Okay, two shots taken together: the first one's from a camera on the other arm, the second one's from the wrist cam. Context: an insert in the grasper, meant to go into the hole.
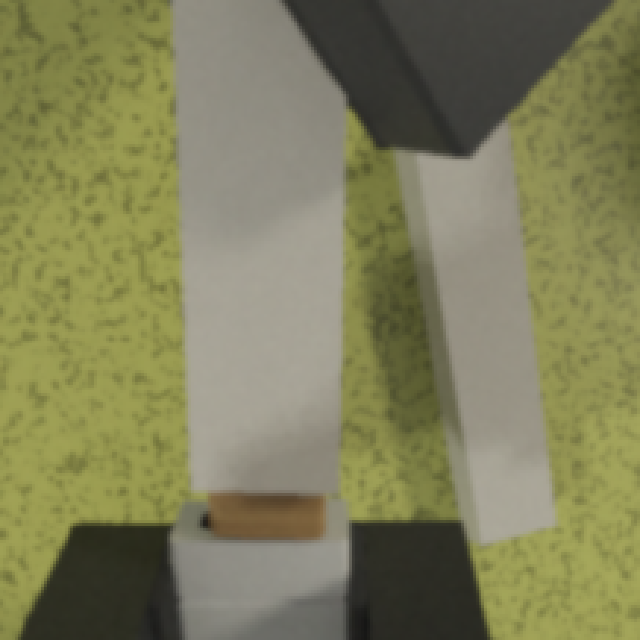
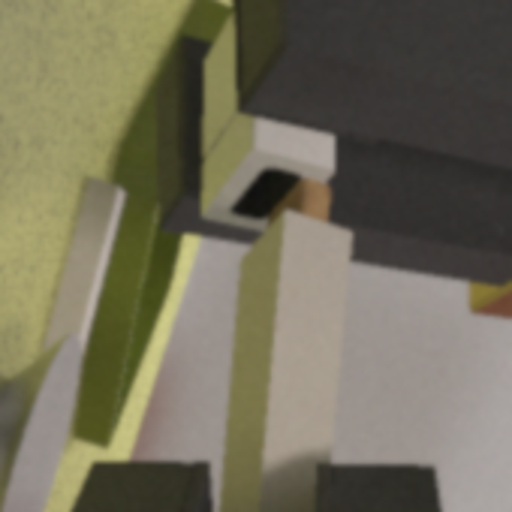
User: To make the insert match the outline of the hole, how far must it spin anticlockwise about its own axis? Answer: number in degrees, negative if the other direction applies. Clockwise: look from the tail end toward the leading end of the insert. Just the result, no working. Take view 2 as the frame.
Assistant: 1
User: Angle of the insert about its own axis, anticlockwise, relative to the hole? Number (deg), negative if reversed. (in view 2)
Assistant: -1
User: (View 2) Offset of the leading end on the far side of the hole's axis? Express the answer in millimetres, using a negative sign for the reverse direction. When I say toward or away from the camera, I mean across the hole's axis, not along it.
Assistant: 0.8
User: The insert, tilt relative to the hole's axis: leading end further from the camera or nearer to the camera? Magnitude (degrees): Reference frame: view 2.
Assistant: further, 4°
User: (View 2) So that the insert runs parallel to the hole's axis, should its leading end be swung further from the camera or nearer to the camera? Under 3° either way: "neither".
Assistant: nearer
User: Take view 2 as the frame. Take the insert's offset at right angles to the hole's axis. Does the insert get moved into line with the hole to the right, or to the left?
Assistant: left
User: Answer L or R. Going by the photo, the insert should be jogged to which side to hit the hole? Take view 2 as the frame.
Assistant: L
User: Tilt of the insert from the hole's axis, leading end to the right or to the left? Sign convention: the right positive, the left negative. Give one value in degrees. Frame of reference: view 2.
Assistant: 4
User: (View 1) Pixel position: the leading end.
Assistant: x=268, y=532
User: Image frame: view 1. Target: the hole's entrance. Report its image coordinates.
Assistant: x=262, y=519
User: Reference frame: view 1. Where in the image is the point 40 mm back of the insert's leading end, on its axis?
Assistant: x=265, y=138
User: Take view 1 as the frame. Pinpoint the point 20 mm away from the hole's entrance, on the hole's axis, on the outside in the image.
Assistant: x=253, y=351
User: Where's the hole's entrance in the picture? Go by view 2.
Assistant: x=264, y=195
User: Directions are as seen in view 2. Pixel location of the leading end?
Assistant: x=298, y=202
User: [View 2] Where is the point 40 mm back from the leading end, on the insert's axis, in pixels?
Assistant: x=272, y=481
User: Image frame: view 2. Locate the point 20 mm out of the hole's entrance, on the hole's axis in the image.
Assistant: x=262, y=337
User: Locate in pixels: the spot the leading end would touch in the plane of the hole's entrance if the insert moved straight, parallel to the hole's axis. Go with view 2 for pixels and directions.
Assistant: x=298, y=199
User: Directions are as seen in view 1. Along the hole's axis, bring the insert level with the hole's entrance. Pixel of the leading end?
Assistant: x=268, y=536
